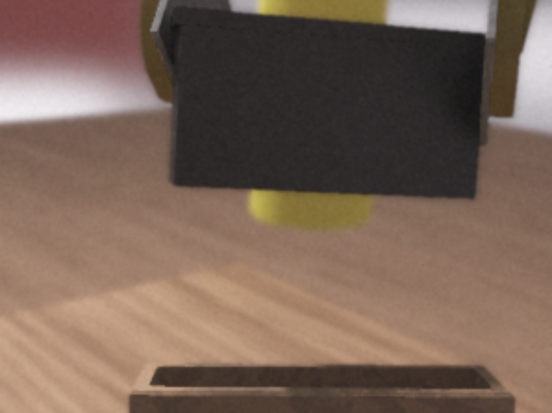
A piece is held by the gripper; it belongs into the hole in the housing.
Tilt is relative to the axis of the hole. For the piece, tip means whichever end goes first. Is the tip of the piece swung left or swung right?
It's swung left.

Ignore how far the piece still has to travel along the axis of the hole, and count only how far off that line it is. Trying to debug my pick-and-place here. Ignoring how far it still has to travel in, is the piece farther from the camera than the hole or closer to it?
Farther

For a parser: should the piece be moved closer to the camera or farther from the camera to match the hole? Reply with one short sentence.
It should be moved closer to the camera.
